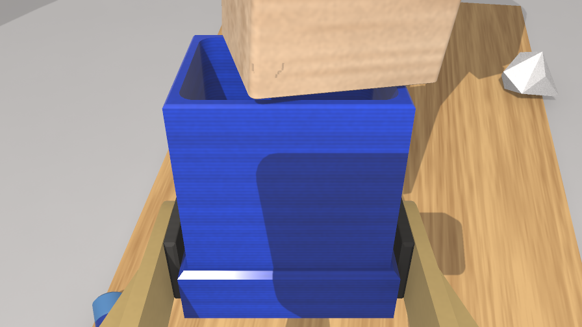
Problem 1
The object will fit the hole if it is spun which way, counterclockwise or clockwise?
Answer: clockwise
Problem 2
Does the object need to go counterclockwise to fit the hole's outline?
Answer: No
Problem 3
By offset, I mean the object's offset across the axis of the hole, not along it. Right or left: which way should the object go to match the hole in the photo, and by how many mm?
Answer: Left, 5.1 mm
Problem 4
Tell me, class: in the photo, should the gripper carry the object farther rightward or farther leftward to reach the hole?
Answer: It should carry it farther leftward.
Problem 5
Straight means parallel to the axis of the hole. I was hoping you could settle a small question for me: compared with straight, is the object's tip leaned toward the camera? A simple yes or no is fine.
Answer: No
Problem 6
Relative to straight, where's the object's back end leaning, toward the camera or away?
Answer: It's leaning toward the camera.
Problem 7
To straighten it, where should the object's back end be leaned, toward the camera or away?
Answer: It should be leaned away from the camera.
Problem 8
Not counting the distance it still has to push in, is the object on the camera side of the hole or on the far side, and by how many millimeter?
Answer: On the camera side, 1.3 mm.
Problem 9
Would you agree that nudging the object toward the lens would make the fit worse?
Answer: Yes
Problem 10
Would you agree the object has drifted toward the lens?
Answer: Yes
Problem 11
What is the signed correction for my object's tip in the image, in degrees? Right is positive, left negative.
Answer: 5°
